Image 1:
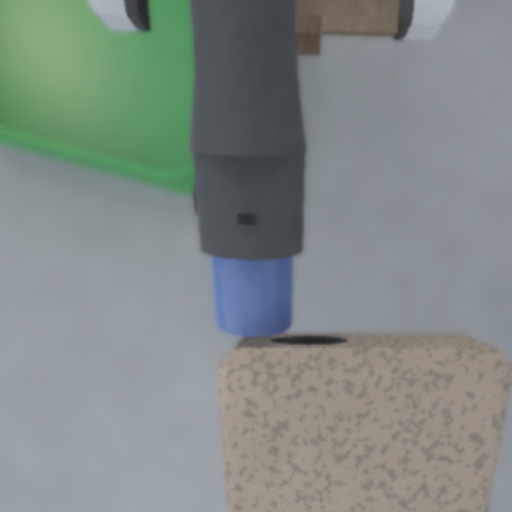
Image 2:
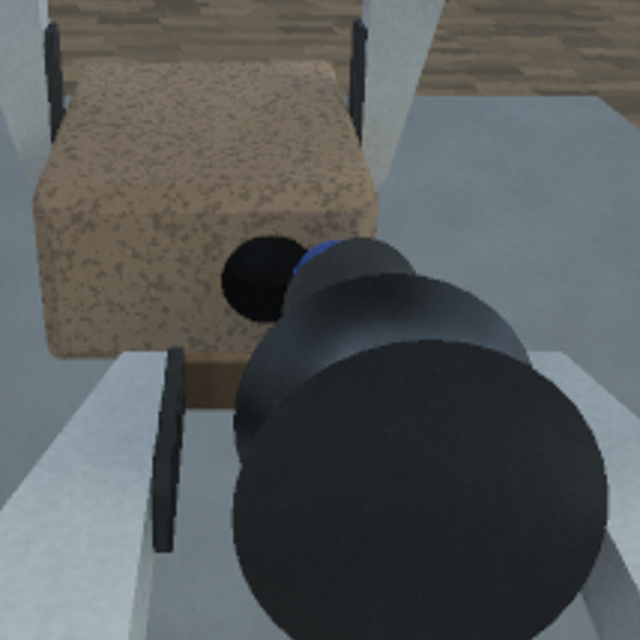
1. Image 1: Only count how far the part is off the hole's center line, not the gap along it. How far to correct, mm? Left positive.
-7 mm
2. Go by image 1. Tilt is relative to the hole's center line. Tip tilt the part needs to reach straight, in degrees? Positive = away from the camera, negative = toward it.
-12°
